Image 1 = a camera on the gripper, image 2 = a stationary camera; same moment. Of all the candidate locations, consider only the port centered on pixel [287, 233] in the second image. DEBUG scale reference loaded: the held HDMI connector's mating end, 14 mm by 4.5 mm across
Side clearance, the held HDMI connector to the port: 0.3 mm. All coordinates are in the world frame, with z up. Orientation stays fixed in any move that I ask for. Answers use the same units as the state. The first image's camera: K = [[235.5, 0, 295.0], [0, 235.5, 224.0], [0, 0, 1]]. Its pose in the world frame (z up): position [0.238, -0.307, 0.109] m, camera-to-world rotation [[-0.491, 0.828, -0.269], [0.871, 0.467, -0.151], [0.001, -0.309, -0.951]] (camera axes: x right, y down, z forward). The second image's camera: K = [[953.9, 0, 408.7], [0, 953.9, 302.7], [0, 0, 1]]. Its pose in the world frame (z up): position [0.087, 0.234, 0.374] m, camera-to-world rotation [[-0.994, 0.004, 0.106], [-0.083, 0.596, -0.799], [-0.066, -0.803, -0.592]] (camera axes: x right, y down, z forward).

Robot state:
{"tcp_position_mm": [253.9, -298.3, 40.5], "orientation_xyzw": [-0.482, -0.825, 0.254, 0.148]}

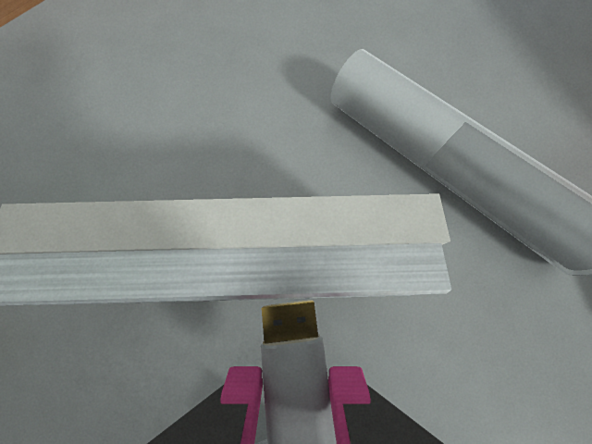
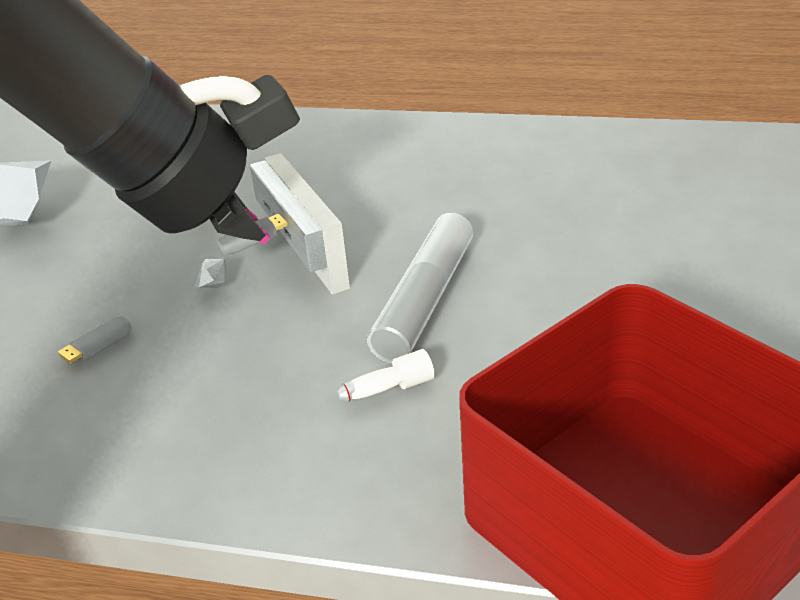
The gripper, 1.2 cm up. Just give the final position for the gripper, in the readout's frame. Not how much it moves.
[253.9, -298.3, 52.5]
